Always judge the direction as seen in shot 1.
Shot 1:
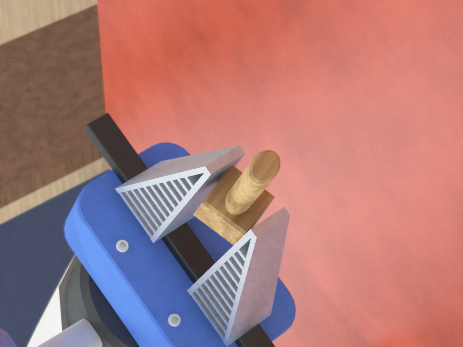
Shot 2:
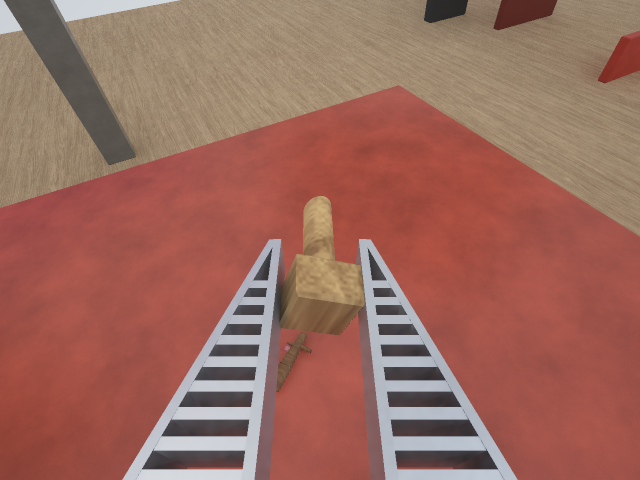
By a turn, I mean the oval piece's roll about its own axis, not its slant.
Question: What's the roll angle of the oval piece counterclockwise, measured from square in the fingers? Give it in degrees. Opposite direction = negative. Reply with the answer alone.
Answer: 18

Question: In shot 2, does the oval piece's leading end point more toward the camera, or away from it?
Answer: away

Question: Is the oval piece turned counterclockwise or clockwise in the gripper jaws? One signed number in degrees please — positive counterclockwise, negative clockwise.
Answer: 18
